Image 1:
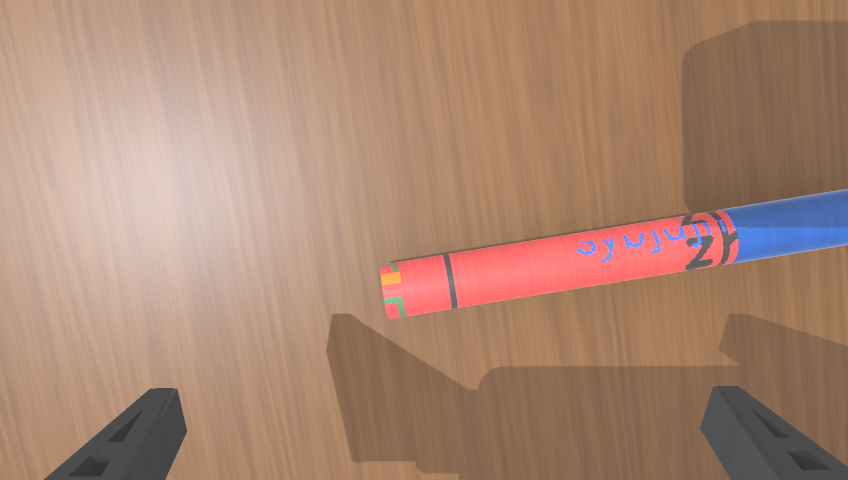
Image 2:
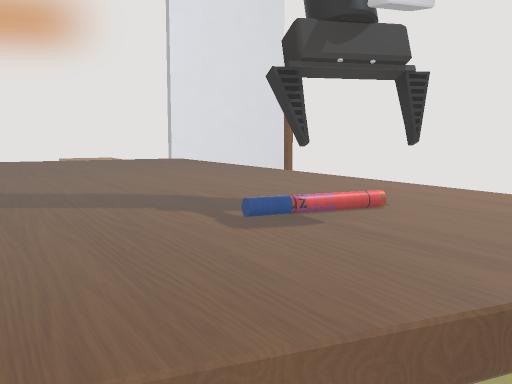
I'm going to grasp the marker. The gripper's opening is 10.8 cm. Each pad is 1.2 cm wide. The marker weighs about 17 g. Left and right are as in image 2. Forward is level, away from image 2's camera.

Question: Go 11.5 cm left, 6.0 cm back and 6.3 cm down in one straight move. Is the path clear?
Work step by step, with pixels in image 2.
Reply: Path of the gripper's tip: (360, 143) to (237, 219)
Height above the table: 5.9 cm to -0.4 cm
After 10.0 cm, a finger hits the marker at (339, 192).
Answer: No.
